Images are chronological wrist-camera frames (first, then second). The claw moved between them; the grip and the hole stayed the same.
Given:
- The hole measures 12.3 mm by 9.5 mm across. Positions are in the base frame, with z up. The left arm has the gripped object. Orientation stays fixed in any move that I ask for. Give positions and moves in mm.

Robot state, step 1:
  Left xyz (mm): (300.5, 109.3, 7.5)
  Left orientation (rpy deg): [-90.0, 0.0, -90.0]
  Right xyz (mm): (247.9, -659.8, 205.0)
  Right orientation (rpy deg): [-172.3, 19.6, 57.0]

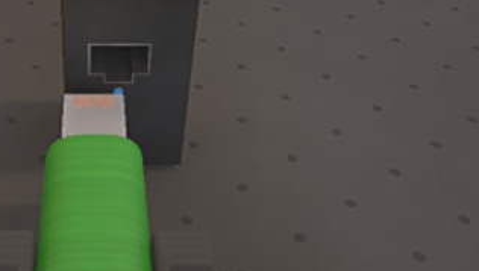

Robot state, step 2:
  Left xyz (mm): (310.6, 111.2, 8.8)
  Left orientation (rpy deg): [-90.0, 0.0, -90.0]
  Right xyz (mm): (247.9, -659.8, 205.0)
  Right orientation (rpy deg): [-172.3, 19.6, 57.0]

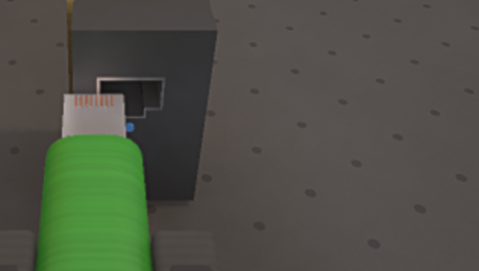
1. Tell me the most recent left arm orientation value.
[-90.0, 0.0, -90.0]
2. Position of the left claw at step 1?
(300.5, 109.3, 7.5)
